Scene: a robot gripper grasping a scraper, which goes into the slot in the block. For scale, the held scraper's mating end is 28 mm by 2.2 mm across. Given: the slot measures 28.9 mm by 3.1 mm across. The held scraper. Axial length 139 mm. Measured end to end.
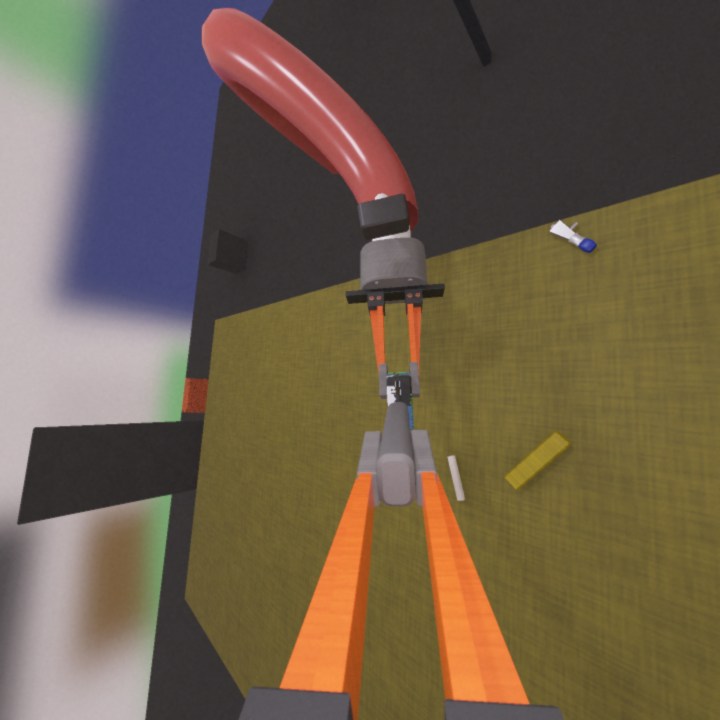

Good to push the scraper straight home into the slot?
Yes. It's lined up and straight, so slide it straight in.

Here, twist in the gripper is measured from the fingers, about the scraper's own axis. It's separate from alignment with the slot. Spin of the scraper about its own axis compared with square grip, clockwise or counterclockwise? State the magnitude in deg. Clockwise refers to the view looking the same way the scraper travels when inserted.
0.0°
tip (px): (398, 400)
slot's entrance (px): (398, 397)
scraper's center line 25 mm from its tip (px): (398, 407)
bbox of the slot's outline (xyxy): [395, 381, 401, 414]
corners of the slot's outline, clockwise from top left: (395, 381), (399, 381), (401, 414), (397, 414)
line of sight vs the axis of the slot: 11.6°
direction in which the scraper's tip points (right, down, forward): [0.11, -0.06, 0.99]
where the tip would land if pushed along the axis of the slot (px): (398, 397)
